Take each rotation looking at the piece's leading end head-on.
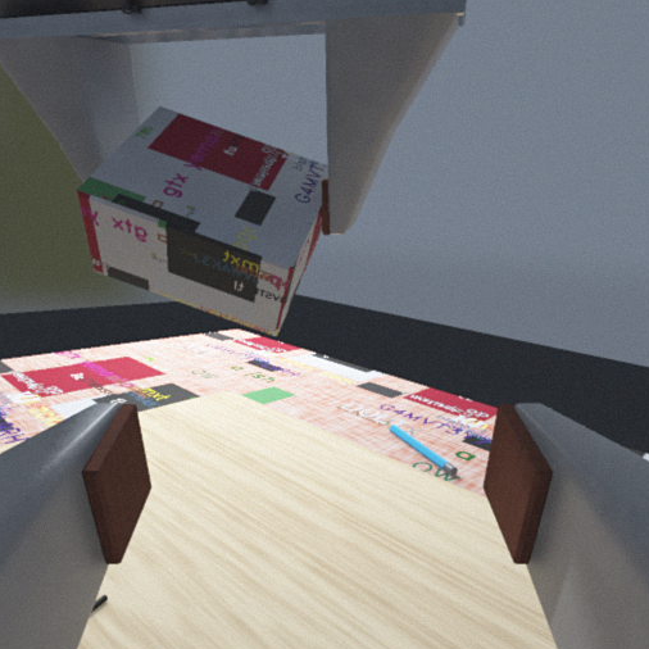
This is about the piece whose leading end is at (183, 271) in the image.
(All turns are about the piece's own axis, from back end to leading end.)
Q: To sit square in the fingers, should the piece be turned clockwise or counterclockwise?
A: Counterclockwise

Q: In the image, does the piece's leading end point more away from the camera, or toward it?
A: Toward

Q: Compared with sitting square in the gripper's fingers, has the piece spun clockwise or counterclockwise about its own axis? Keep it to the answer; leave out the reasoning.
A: Clockwise
